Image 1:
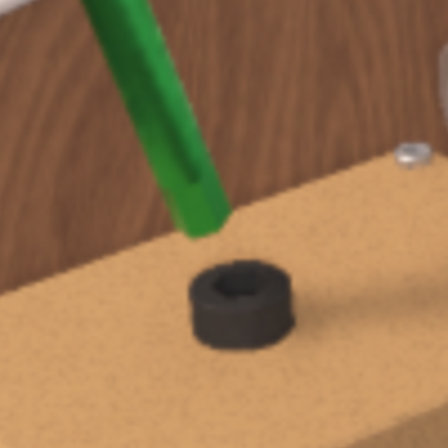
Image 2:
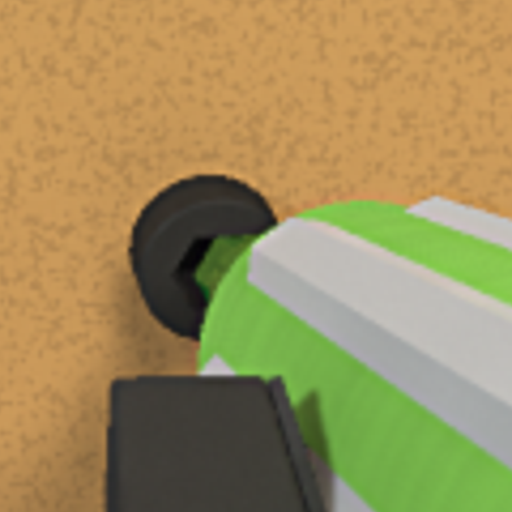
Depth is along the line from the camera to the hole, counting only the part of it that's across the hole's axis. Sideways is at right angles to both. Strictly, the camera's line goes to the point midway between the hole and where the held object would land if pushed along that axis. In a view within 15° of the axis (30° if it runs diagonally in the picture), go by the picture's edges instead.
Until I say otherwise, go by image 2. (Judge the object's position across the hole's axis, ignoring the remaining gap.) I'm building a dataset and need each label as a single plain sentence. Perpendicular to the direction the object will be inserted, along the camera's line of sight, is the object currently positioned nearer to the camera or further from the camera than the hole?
It is positioned nearer to the camera.
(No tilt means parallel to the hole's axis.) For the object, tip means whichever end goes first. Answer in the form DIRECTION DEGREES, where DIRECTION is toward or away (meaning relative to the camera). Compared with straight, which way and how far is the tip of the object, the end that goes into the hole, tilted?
away 15.3
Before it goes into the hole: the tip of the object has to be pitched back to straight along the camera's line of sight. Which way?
Toward the lens
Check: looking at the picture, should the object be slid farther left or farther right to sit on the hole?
Farther left
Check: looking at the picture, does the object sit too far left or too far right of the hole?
Too far right
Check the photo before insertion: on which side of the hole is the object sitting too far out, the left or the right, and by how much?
The right, 1.8 mm
